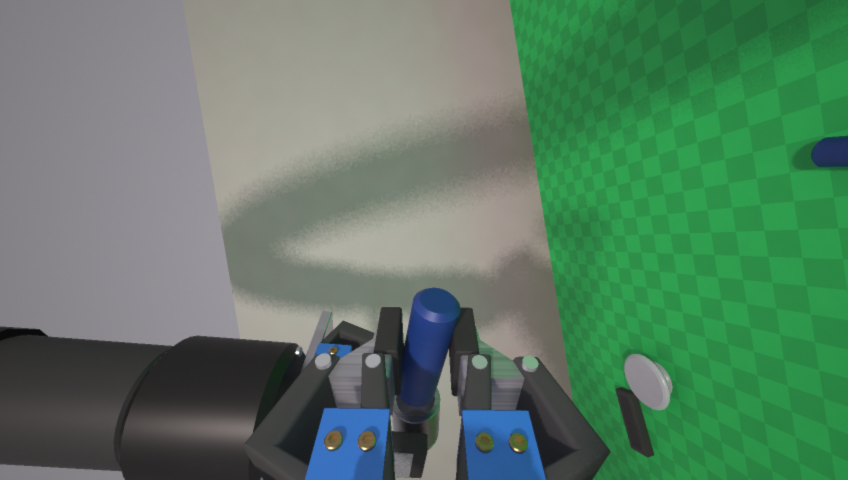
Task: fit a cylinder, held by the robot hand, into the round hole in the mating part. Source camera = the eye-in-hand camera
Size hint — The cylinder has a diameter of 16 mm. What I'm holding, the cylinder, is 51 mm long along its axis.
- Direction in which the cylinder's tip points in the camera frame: [-0.16, 0.83, 0.54]
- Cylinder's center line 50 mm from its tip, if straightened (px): (413, 301)
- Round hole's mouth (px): (415, 398)
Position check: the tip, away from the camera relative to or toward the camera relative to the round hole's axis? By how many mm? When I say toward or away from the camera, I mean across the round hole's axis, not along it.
Toward, 2.2 mm
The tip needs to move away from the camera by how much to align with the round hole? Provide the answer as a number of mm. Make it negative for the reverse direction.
+2.2
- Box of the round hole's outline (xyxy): [396, 380, 434, 417]
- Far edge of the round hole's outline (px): (415, 380)
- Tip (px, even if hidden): (415, 390)
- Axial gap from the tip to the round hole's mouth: 9.0 mm
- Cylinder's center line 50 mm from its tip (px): (437, 302)
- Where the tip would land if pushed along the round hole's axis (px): (415, 403)
